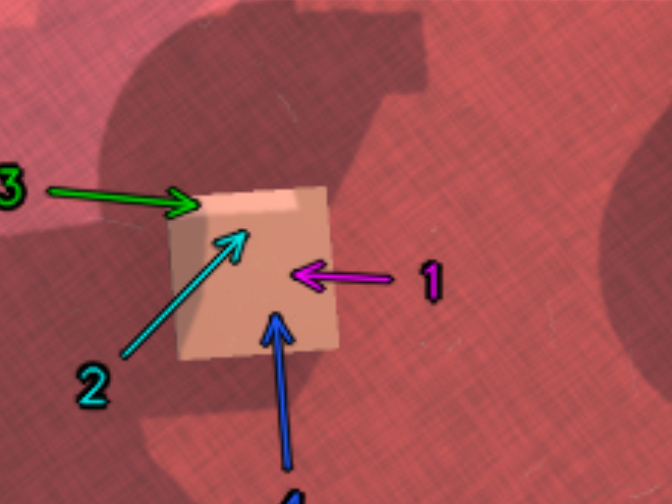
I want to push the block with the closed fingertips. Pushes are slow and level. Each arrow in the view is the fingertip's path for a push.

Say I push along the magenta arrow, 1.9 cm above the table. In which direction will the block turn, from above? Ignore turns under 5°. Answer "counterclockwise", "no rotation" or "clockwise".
no rotation
